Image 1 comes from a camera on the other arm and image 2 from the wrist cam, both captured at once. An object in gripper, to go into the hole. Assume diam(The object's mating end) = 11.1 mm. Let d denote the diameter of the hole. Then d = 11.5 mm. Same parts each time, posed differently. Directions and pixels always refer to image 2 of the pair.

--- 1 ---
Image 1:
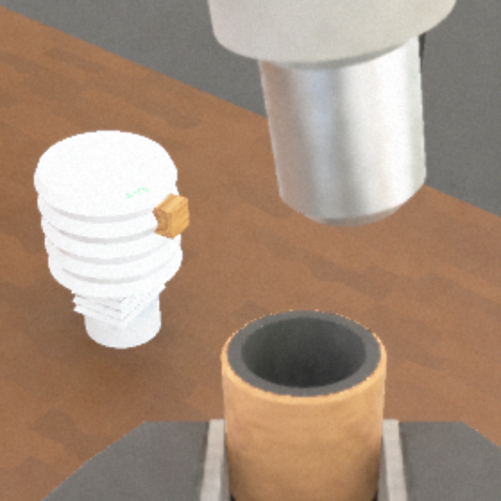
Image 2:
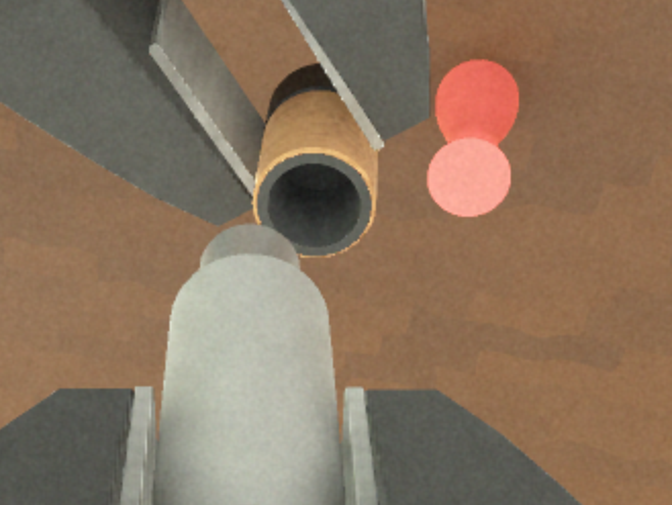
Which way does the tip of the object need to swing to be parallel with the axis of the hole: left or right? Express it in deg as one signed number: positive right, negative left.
5
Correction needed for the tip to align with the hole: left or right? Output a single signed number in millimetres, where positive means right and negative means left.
6.5
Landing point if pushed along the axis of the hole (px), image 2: (263, 183)
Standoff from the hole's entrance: 17.5 mm

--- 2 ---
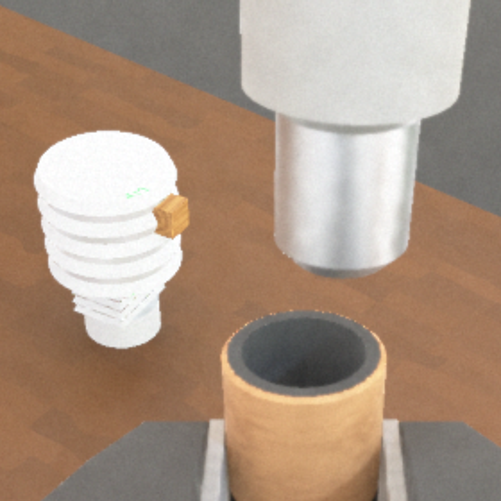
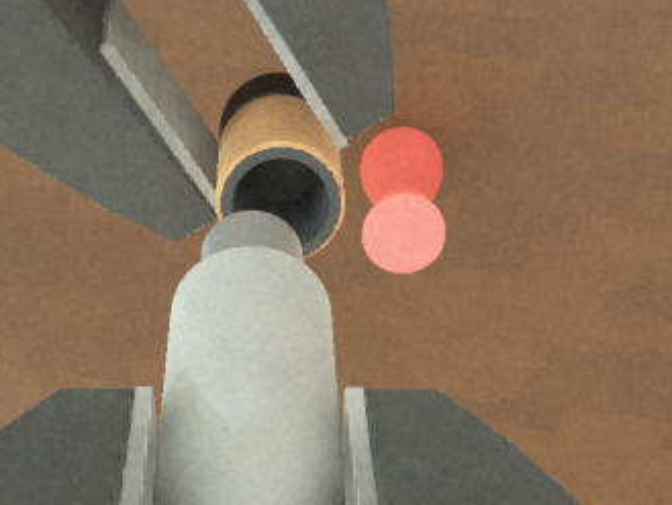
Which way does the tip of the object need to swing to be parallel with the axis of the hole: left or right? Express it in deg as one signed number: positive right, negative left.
0
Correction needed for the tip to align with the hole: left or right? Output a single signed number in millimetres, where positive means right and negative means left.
3.3
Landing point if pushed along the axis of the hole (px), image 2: (252, 209)
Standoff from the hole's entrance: 10.4 mm
